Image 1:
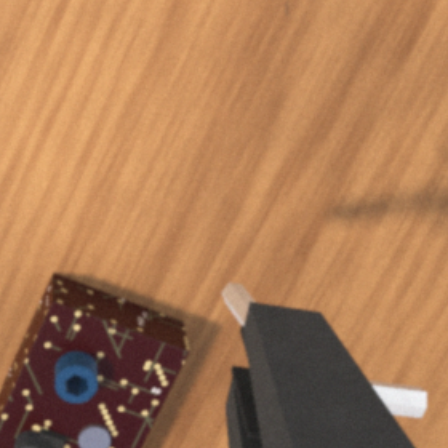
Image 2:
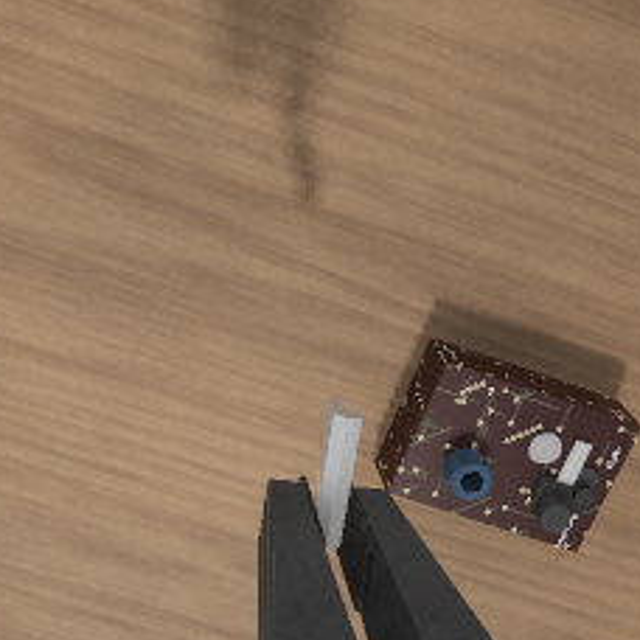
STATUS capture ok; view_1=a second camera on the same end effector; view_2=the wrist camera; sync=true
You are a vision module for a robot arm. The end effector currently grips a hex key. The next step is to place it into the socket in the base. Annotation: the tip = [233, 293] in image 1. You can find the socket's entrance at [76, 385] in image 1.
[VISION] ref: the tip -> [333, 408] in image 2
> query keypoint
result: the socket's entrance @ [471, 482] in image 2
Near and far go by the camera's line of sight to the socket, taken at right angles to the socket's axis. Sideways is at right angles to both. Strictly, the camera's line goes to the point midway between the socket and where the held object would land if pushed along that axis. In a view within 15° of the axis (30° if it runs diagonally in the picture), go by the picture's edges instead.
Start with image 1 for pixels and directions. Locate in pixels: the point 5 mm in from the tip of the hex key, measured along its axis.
[239, 301]
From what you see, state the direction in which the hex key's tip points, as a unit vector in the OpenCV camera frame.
[-0.10, -0.16, 0.98]
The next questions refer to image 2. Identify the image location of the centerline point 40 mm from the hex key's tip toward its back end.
[329, 511]
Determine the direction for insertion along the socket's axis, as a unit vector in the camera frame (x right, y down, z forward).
[-0.02, -0.33, 0.94]
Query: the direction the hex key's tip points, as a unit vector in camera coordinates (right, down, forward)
[0.16, -0.26, 0.95]
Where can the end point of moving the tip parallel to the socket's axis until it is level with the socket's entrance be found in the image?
[315, 362]
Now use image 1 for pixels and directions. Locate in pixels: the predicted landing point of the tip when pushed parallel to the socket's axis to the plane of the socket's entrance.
[219, 244]
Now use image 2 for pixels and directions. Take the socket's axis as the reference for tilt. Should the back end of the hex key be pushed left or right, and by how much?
Right, 7°
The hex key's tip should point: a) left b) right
a
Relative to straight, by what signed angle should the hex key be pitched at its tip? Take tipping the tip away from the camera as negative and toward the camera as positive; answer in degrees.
+8°
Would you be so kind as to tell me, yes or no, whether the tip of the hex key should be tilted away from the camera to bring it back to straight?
No
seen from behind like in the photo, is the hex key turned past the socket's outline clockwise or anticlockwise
anticlockwise
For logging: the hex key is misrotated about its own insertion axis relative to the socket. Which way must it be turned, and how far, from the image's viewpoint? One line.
clockwise 13 degrees
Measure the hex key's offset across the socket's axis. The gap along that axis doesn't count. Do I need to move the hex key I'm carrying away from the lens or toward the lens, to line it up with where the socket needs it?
I need to move it away from the lens.
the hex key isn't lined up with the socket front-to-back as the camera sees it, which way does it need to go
back, away from the camera
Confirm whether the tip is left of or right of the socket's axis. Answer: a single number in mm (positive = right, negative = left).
-15.3
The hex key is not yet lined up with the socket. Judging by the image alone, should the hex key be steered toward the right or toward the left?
Toward the right
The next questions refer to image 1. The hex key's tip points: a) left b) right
a
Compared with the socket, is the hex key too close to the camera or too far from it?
Too close
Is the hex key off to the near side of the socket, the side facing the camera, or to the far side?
near
